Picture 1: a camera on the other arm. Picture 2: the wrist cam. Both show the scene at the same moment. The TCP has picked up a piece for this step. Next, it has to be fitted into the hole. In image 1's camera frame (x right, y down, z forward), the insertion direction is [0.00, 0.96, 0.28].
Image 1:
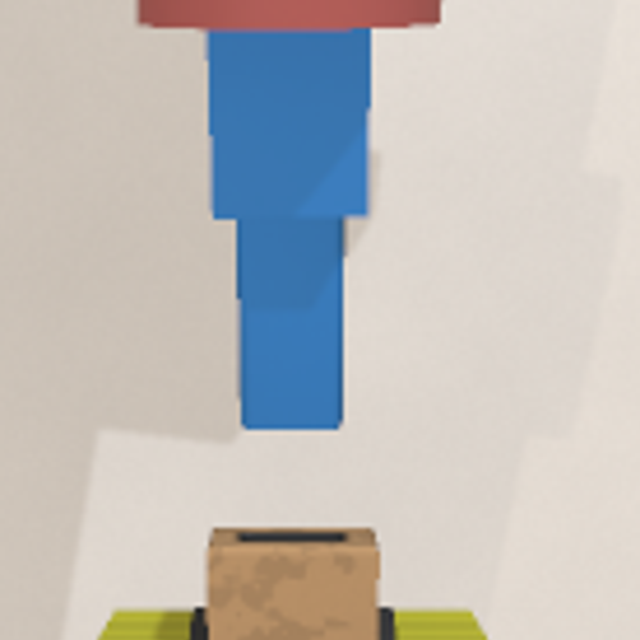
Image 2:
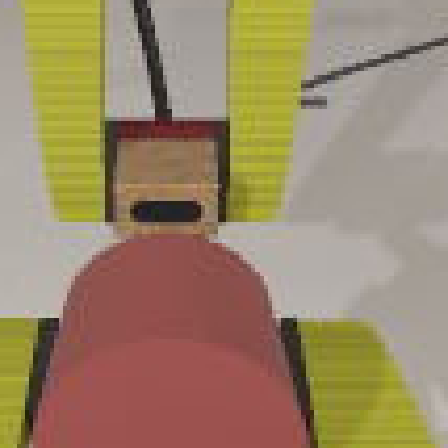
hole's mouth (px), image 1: (292, 537)
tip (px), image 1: (291, 426)
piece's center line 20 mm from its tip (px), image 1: (290, 174)
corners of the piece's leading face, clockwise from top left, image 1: (244, 423), (338, 423), (339, 430), (243, 430)
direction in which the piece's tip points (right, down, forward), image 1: [0.00, 0.90, 0.43]
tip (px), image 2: (167, 240)
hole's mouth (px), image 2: (166, 212)
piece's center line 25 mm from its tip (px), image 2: (167, 301)
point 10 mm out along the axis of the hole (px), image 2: (166, 242)
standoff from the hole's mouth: 9 mm
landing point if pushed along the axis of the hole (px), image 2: (167, 212)
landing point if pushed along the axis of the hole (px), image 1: (291, 537)
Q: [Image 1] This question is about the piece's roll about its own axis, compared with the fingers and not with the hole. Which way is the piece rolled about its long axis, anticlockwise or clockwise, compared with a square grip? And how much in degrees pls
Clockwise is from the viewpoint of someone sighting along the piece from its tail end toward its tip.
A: clockwise, 0.3 degrees
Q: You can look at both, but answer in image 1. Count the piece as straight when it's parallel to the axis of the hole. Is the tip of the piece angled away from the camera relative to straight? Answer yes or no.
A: yes
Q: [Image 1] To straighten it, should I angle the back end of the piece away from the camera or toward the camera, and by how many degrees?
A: Away from the camera, 9.2 degrees
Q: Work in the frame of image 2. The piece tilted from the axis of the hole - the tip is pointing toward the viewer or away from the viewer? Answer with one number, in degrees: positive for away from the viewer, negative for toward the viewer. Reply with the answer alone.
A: 9.2
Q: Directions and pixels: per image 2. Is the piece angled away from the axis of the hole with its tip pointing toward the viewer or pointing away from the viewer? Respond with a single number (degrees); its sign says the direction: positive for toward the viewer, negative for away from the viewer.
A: -9.2
